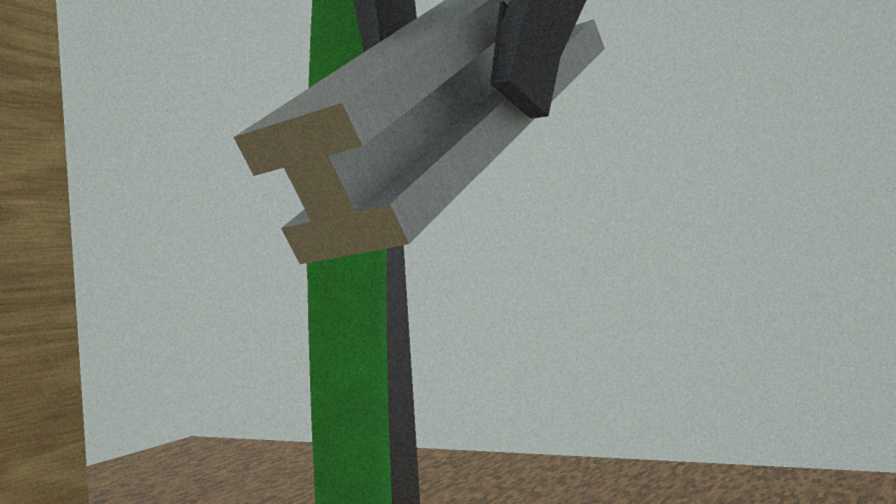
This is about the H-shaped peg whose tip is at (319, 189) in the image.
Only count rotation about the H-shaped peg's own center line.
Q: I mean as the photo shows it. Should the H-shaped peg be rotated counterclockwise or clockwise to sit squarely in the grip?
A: Clockwise
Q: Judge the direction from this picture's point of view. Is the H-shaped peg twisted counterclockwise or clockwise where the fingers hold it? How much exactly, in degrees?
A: 6 degrees counterclockwise
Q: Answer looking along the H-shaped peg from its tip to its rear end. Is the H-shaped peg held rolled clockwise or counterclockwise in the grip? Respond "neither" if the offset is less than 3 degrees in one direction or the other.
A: Counterclockwise
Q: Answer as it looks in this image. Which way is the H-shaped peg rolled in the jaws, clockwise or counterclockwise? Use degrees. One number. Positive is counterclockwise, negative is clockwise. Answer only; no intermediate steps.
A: 6
